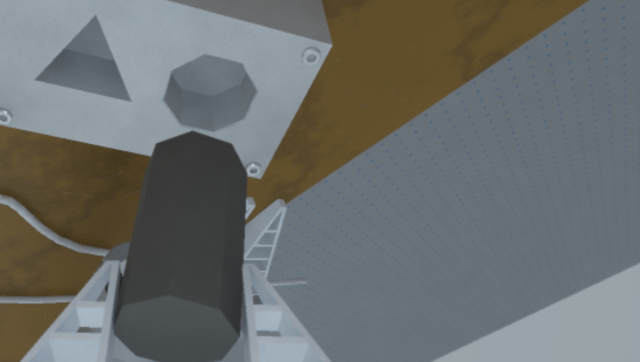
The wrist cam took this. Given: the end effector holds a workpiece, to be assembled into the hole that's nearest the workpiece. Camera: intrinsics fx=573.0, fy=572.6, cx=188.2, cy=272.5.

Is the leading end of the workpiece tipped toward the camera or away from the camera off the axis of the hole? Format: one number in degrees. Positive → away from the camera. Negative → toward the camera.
4

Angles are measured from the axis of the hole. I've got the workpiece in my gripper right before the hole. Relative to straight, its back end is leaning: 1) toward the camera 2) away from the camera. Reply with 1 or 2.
1

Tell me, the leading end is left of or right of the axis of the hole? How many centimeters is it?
left, 0.52 cm

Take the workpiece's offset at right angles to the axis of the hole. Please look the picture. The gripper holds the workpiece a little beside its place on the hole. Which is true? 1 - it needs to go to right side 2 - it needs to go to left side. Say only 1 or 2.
1

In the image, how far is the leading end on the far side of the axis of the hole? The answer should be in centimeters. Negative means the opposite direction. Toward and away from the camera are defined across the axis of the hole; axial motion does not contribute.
-0.61

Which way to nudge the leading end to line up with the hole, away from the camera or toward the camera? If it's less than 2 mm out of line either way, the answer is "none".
away

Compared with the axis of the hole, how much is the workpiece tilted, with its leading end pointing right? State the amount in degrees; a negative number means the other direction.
5

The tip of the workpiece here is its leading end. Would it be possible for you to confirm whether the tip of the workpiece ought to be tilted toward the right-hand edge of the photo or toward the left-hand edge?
It ought to be tilted toward the left-hand edge.

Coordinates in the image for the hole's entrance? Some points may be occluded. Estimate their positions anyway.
(209, 96)

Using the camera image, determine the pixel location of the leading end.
(195, 172)

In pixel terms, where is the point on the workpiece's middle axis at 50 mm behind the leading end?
(179, 300)

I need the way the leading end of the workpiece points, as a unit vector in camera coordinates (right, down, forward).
[0.09, -0.78, 0.62]

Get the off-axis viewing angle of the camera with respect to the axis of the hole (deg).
37 degrees

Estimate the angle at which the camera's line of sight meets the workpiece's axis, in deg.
41 degrees

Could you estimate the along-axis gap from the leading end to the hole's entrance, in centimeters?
4.56 cm

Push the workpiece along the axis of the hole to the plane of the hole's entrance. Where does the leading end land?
(195, 82)
